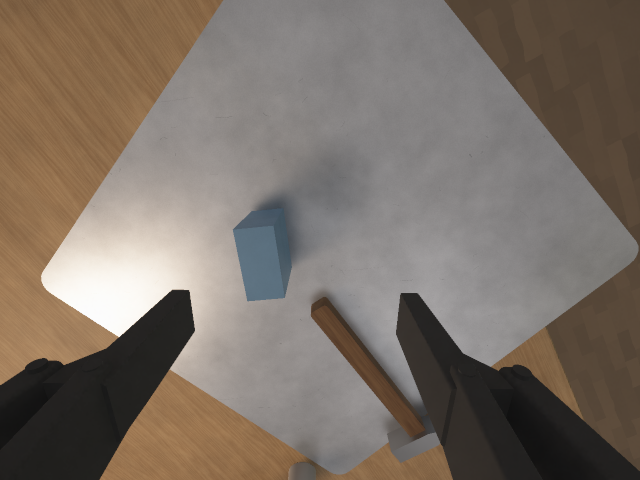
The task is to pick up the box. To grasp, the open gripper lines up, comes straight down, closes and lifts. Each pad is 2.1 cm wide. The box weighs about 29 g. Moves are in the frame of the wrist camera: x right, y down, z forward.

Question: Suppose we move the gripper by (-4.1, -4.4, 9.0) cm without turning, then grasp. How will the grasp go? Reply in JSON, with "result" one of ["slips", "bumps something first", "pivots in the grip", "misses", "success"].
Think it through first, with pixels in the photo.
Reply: Open fingertips: (191, 224) and (312, 226)
Their height above the table: 5.7 cm
Way in: clear.
The fingers overlap it by 0.5 cm from their tips.
Width at the pads: 3.1 cm
Once gripped, the pads press on it head-on.
Weight: about 29 g
Center of mass: (266, 251), 2.6 cm horizontally from the middle of where it's gripped
The pads can hold that.
Answer: {"result": "success"}
